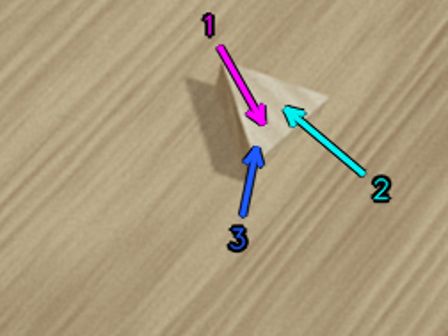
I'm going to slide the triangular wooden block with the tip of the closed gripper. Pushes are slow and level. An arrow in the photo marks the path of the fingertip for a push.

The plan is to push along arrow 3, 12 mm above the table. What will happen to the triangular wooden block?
It slides along with almost no turn.
